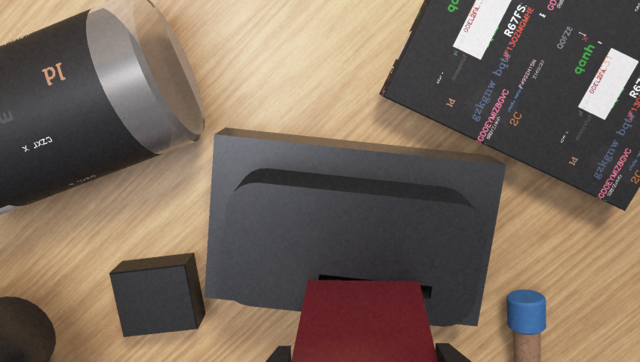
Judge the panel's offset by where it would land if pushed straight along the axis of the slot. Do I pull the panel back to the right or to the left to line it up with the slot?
right
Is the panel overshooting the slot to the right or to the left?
left
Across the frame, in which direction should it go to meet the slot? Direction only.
right
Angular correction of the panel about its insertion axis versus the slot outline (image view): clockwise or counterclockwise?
clockwise
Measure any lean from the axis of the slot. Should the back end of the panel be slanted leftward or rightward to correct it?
It should be slanted rightward.
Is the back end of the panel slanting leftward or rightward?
It slants leftward.
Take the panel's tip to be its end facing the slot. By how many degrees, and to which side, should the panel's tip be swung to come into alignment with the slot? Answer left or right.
3 degrees, left
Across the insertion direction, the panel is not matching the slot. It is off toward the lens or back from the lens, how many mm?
Toward the lens, 2.4 mm.
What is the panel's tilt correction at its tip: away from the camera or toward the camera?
The tip needs 3° away from the camera.
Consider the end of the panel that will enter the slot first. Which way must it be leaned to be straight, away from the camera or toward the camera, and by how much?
Away from the camera, 3°
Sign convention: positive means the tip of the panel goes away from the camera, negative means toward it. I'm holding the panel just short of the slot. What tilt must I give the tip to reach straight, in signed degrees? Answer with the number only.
3
